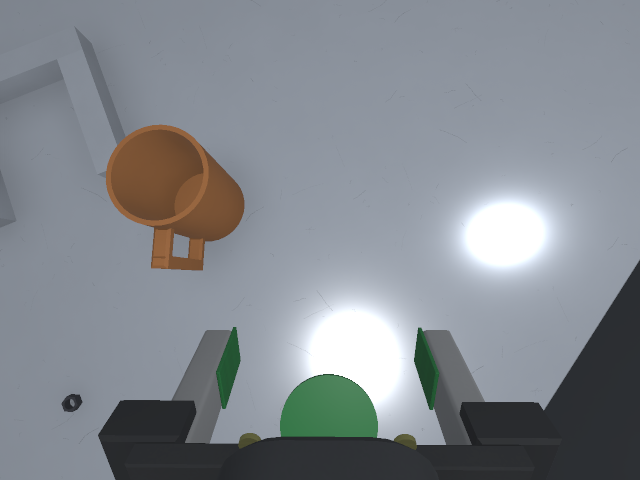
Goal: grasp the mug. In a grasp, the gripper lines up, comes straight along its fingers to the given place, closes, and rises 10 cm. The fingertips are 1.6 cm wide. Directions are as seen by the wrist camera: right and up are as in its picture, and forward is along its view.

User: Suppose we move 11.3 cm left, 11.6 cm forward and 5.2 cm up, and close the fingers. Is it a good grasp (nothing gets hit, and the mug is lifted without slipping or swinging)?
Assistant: Yes

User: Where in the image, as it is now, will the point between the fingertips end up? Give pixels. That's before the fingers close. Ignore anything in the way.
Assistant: (166, 223)

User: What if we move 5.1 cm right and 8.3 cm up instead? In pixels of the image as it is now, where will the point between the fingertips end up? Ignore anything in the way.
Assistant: (458, 128)

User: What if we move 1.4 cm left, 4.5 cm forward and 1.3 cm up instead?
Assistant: (297, 291)

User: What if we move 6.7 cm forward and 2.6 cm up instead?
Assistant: (324, 264)

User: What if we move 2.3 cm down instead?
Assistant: (326, 404)
